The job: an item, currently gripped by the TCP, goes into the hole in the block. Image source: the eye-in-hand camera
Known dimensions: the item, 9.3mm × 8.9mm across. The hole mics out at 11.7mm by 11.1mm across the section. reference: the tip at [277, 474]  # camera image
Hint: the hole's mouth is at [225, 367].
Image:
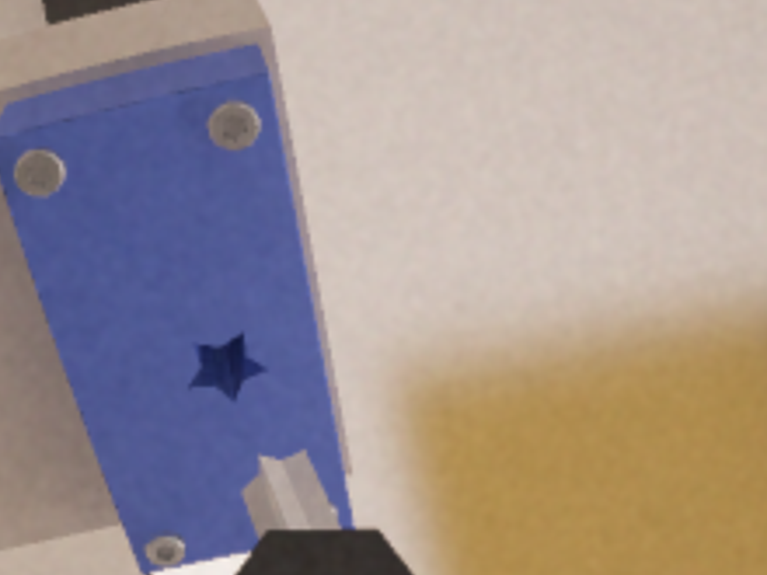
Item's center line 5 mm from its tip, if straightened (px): [282, 500]
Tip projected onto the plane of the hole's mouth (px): [261, 380]
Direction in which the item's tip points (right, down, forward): [-0.31, -0.65, 0.69]
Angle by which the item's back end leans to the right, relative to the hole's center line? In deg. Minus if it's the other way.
+9.1
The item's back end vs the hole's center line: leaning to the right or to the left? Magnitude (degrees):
Right, 9.1°
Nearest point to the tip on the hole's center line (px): [236, 461]
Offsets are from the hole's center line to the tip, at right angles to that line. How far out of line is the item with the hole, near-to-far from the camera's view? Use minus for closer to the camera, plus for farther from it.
+2.9 mm
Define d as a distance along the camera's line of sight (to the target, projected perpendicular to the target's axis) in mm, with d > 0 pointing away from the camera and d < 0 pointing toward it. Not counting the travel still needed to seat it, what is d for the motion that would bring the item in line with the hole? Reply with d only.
-2.9
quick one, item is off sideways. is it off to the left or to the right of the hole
to the right
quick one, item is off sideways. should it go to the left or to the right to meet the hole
to the left
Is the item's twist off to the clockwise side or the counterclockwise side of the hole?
clockwise
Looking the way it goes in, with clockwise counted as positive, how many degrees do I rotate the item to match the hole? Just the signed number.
-15.5
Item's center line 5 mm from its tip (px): [289, 502]
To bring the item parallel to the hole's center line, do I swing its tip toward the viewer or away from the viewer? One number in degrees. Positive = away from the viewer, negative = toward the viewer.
+5.6
